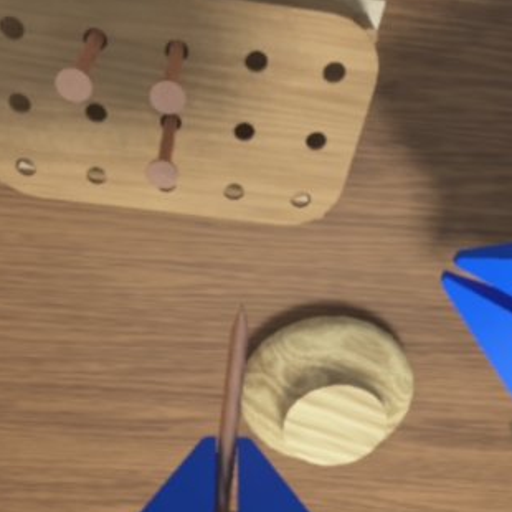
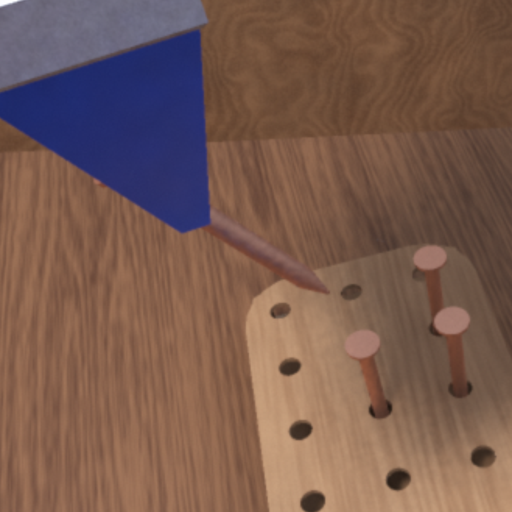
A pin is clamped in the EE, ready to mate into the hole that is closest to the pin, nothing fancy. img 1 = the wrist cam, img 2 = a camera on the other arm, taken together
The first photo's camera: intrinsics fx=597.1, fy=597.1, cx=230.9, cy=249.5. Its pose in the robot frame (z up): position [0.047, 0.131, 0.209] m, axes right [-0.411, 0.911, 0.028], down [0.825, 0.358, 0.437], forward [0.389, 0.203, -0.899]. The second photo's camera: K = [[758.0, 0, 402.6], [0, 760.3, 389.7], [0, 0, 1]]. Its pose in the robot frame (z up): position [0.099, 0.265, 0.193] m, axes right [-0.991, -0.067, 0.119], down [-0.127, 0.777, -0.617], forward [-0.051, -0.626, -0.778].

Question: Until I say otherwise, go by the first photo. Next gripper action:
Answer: Tilt the pin's rear end 7° to the right and 33° toward the viewer, pivoting on its tip. Move the pin 1.0 mm to the right and 2.8 mm toward the viewer. Then slide it straight in.
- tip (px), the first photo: [242, 304]
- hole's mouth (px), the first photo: [244, 132]
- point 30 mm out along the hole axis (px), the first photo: [245, 186]
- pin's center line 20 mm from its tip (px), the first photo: [232, 395]
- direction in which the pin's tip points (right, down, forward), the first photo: [0.11, -0.95, 0.28]
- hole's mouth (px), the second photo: [398, 479]
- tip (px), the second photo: [328, 293]
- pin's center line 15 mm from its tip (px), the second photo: [265, 253]
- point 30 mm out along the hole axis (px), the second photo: [380, 416]
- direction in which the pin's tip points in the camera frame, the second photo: [0.65, 0.36, 0.67]
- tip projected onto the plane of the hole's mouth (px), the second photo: [387, 480]
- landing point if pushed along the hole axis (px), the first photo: [241, 139]
